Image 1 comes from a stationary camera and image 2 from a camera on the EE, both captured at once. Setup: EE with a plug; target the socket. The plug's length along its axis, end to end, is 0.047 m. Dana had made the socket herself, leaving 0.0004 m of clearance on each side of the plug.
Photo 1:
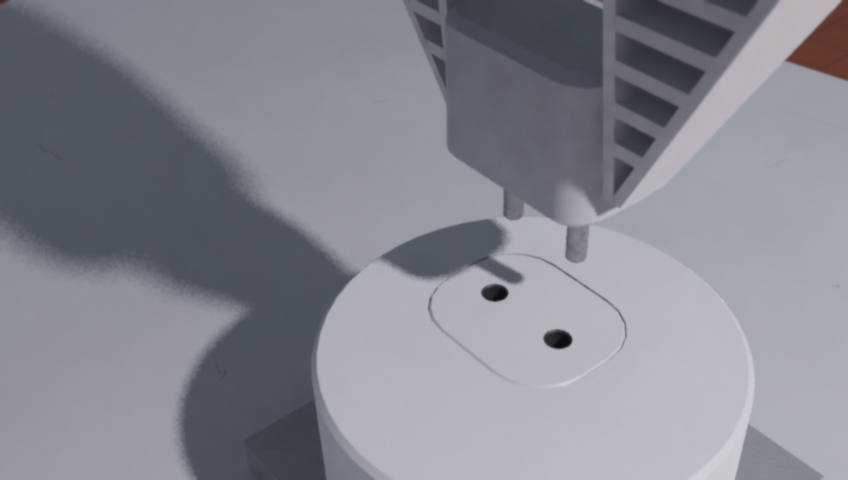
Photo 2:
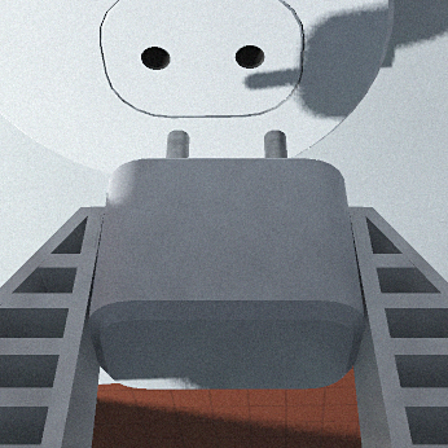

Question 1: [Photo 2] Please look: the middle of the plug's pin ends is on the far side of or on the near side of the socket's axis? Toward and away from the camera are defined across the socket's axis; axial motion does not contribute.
Far side
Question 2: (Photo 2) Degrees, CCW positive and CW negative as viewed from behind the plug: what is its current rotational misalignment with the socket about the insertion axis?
-1.6°
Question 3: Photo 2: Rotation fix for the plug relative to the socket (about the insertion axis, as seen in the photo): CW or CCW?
CCW
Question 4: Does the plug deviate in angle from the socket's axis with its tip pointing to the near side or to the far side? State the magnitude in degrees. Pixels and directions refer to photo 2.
1.3° to the near side
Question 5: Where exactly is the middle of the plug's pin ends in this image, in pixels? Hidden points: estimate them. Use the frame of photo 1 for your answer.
(543,236)
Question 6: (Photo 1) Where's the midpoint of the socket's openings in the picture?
(525,315)
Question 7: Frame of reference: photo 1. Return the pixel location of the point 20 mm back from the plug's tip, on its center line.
(548,154)
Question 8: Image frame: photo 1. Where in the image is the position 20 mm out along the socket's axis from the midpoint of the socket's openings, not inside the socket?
(528,239)
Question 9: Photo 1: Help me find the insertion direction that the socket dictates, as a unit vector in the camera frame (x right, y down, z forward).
[0.04, 0.79, 0.61]
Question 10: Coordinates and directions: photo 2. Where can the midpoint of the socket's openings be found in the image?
(202,57)
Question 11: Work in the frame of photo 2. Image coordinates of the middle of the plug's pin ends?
(226,135)
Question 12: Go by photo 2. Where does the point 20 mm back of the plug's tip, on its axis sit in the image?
(226,215)
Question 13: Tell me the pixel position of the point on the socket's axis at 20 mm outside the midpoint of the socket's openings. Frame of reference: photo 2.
(198,125)
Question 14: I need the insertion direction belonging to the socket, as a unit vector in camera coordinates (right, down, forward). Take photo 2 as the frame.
[0.01, -0.72, 0.69]
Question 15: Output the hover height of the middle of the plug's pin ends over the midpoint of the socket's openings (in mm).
13.3
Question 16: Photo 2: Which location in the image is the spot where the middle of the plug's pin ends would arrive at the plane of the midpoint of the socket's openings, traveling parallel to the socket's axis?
(227,92)
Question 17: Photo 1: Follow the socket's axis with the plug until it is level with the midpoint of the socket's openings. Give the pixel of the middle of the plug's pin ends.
(541,285)
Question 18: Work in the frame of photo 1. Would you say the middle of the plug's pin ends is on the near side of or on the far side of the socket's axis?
Far side
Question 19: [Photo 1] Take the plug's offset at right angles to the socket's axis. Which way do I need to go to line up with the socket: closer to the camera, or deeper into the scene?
Closer to the camera.
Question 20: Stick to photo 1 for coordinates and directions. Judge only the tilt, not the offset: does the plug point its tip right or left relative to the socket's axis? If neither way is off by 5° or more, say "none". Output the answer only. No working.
none
